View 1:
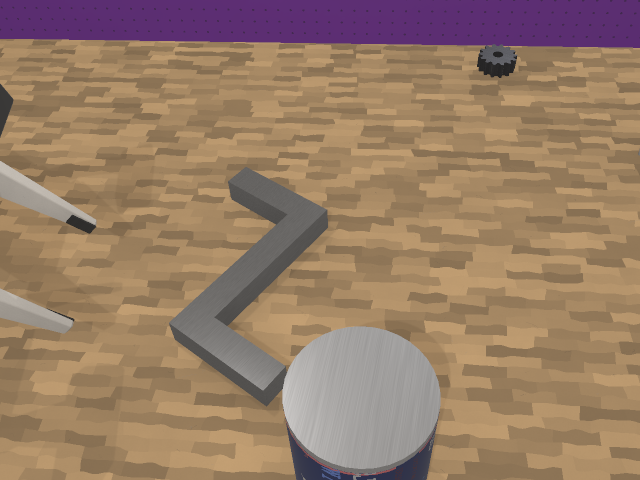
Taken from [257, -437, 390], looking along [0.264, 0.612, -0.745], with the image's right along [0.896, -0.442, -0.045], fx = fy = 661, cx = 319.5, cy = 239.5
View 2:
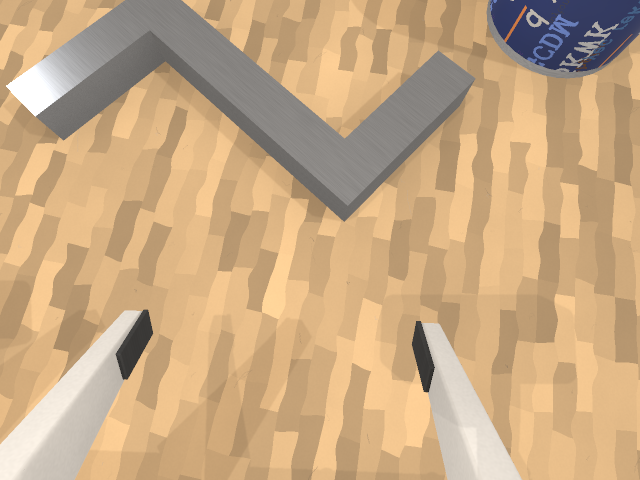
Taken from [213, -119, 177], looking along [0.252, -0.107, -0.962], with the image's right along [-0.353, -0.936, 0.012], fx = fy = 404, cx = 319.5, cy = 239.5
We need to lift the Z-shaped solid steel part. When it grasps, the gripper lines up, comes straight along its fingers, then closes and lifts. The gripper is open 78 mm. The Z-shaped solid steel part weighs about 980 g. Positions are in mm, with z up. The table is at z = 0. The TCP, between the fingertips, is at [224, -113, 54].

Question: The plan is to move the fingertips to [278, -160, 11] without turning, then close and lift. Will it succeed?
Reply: No.

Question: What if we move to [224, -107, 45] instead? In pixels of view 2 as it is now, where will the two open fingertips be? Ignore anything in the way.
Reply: [145, 329] and [391, 340]

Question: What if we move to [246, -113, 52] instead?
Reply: [136, 255] and [383, 265]
